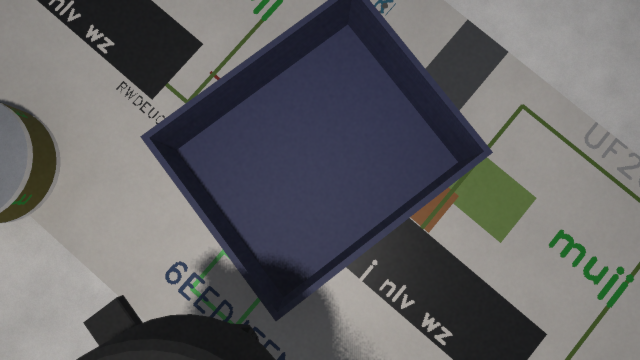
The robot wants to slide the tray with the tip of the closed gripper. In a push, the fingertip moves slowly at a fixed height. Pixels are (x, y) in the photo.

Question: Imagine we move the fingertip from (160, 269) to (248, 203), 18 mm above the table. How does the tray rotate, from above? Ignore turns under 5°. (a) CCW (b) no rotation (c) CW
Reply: b
